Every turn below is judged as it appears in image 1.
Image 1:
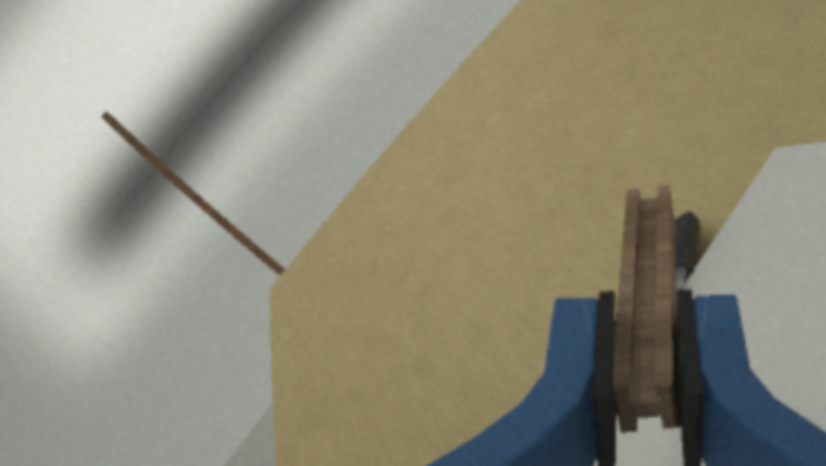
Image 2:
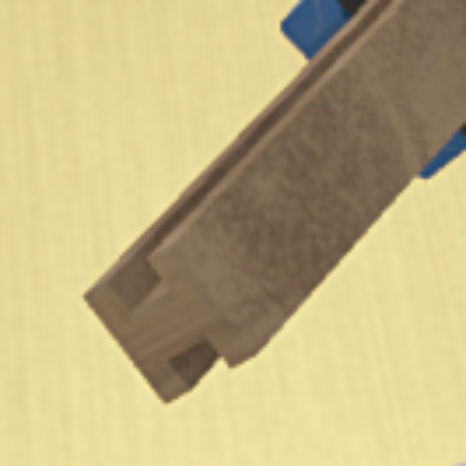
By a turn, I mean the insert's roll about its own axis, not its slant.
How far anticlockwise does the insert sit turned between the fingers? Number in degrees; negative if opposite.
+7

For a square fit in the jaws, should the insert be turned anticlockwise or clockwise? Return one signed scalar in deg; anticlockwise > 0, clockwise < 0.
-7

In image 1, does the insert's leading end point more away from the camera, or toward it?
away
